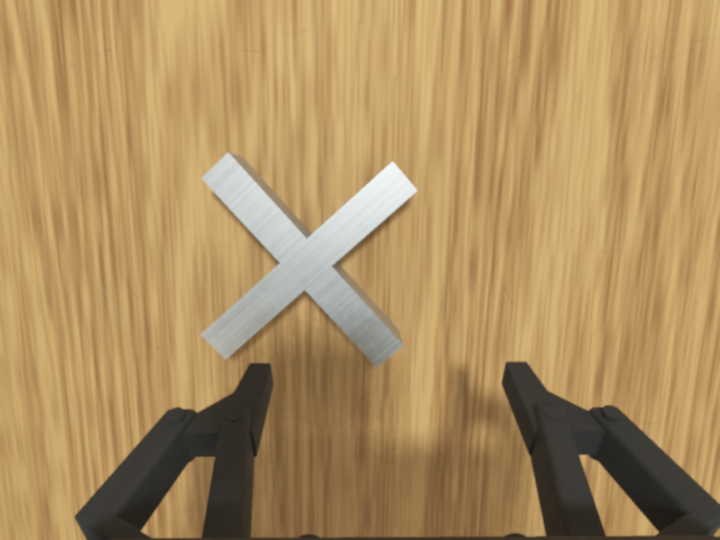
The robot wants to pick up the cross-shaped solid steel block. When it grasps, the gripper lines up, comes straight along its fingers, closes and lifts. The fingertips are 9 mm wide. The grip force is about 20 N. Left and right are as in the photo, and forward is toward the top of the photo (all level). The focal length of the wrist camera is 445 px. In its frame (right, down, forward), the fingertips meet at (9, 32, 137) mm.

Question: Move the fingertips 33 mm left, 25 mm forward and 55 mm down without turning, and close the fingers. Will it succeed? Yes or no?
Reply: Yes
